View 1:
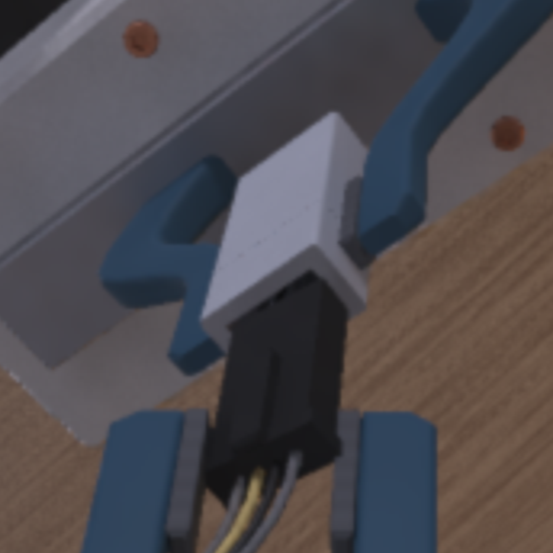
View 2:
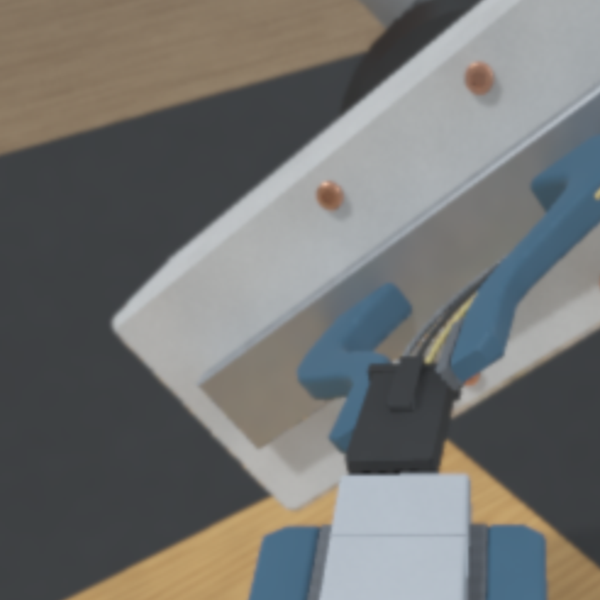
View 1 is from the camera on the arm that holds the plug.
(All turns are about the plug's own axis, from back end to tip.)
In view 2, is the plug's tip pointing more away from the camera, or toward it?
toward
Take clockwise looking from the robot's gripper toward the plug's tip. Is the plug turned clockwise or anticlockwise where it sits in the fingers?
anticlockwise
